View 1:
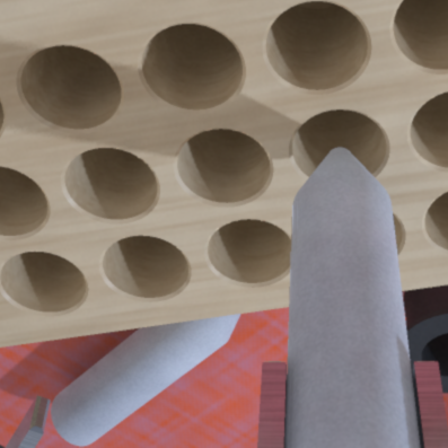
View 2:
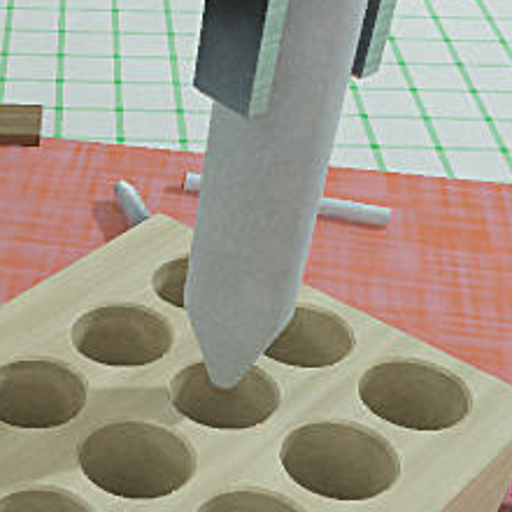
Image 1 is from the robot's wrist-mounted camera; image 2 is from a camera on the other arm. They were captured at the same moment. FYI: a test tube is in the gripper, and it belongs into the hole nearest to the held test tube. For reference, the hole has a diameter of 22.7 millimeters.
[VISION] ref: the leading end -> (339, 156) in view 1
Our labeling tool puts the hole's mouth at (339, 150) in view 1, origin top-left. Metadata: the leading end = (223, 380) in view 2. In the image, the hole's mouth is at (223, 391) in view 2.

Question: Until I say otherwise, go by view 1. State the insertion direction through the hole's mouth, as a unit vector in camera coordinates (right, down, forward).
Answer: [-0.01, -0.56, 0.83]

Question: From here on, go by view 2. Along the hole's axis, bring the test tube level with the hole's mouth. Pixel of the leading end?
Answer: (221, 390)

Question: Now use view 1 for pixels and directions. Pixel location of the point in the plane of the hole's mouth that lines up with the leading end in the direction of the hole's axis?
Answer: (339, 149)

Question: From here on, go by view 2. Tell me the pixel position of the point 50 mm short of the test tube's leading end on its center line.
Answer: (265, 162)

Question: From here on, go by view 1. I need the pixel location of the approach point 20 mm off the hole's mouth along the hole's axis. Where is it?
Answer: (341, 204)

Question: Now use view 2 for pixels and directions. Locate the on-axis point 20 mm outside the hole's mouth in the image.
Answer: (238, 314)

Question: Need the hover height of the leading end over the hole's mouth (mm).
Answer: 2.9 mm

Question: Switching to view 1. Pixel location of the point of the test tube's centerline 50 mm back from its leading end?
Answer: (346, 314)

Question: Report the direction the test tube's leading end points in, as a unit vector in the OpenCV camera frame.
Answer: [-0.01, -0.55, 0.84]
